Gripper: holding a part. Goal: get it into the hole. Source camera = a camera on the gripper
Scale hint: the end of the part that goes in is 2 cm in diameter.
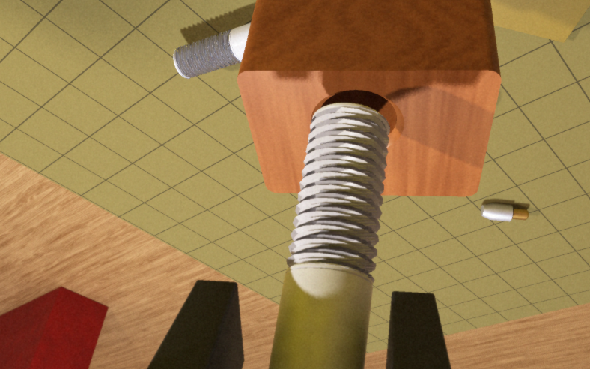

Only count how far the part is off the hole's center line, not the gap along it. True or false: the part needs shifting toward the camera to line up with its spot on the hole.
False
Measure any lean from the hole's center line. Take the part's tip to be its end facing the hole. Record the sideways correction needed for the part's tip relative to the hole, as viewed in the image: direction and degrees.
Left, 3°
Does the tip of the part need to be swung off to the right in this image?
No.
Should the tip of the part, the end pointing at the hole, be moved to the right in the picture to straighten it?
No
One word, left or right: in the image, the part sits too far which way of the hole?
left
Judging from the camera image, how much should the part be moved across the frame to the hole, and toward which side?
2 mm toward the right
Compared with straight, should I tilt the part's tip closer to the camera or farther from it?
Farther from the camera.
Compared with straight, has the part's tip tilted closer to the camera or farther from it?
Closer to the camera.
